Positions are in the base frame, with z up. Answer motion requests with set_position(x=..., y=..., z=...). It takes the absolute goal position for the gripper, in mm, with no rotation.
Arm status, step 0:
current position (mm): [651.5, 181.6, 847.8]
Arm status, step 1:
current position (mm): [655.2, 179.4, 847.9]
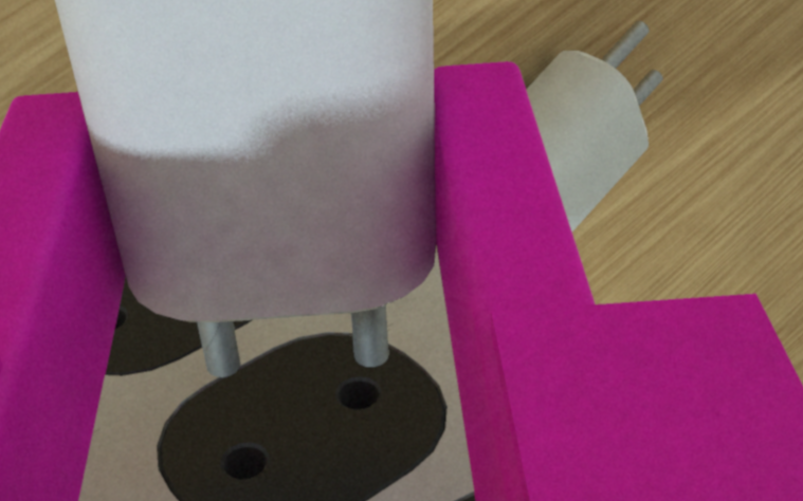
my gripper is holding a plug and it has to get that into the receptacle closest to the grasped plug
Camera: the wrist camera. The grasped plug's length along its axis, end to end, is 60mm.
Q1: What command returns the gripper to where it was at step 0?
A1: set_position(x=651.5, y=181.6, z=847.8)
